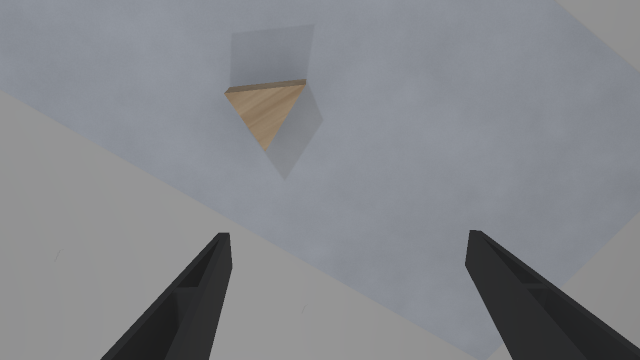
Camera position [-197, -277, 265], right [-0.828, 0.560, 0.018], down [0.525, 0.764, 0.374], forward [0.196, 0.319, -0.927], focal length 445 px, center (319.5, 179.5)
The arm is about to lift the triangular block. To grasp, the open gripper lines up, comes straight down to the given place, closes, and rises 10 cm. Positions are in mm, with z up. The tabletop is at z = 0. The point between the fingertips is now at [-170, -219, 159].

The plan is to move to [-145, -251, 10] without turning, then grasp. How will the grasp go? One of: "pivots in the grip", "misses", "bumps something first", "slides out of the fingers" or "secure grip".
secure grip
